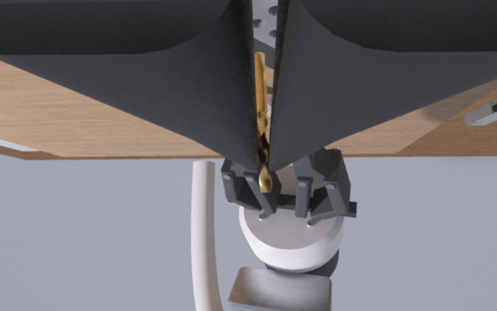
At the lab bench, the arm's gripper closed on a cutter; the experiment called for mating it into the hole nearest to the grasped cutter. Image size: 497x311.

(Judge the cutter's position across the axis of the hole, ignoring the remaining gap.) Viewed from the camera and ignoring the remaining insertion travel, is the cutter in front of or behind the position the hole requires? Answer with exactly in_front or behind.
behind

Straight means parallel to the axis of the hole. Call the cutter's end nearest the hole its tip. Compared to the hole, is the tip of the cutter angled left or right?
Left.

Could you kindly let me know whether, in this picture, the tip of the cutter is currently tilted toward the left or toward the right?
The tip is tilted toward the left.
